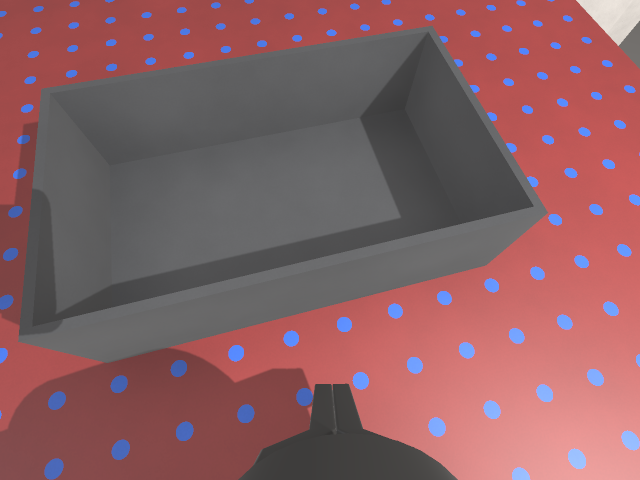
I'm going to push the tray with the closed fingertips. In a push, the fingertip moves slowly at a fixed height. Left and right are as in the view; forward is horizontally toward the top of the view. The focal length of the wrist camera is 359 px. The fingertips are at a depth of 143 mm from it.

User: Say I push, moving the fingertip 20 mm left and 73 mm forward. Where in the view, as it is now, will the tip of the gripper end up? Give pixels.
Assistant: (288, 237)

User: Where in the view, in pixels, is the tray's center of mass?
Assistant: (281, 192)

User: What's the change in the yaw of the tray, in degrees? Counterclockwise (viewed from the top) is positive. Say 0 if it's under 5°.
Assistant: 0
